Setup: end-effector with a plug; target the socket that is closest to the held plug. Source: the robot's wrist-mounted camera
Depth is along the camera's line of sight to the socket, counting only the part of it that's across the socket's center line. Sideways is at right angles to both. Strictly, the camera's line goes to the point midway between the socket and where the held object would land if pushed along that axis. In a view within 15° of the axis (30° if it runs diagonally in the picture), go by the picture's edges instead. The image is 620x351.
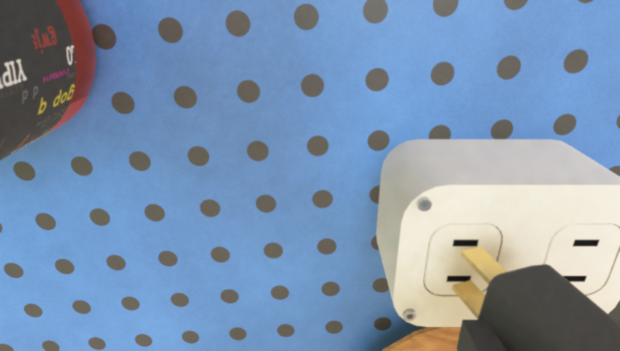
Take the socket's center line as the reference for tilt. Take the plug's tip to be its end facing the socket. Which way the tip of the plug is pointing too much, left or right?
It points too much to the left.

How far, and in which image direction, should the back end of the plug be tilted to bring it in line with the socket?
12.7° to the left

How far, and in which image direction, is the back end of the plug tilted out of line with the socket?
12.7° to the right

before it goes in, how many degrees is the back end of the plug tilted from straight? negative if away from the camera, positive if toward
-14.5°

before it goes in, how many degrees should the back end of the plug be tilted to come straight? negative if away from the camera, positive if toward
+14.5°

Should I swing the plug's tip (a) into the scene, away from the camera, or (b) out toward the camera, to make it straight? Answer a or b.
a
